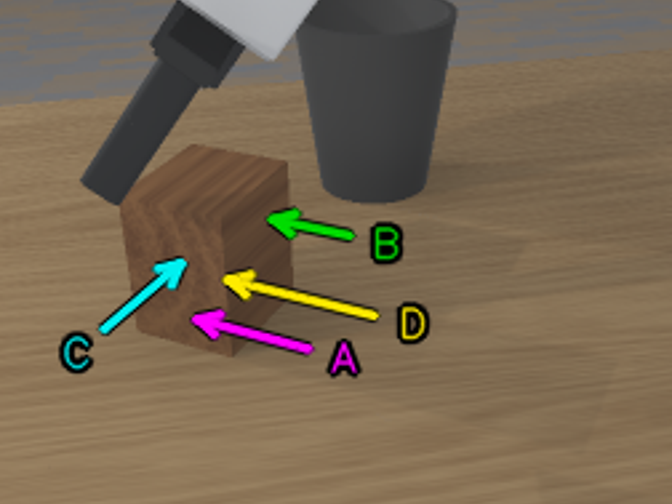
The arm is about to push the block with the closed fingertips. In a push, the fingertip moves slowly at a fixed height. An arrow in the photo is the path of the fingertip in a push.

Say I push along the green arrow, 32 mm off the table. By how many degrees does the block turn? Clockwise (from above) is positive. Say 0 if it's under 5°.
-16
